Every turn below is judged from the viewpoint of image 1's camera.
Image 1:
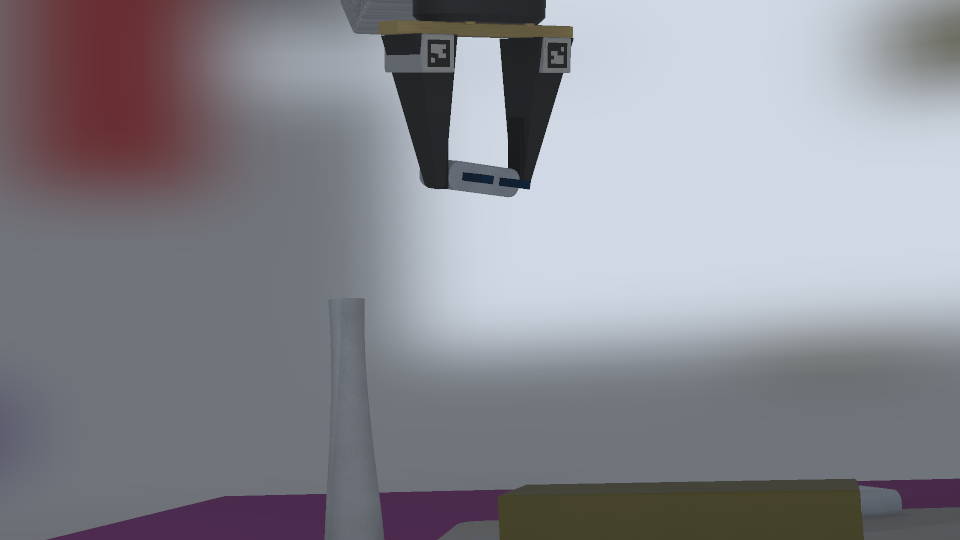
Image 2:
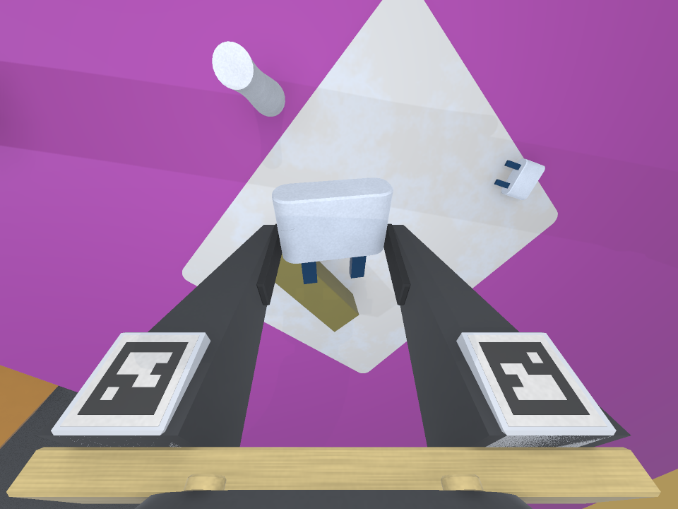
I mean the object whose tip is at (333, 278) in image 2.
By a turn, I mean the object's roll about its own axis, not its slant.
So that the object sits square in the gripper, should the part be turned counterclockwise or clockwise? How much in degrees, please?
Counterclockwise, 9°

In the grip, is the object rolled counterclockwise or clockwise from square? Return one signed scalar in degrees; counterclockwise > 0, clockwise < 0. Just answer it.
-9
